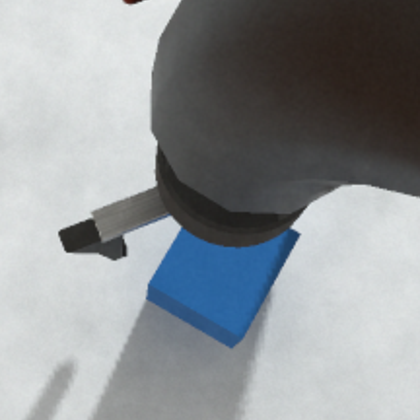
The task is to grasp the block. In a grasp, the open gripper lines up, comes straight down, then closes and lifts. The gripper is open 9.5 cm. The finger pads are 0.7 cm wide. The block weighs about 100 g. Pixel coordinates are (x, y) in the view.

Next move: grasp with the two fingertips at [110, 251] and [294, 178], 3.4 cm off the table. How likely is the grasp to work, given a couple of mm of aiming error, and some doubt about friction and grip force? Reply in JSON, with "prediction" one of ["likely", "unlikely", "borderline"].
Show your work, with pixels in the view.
Way in: clear.
The fingers overlap it by 0.8 cm from their tips.
They meet a corner or a slope.
That's too steep for friction to hold.
Answer: {"prediction": "unlikely"}
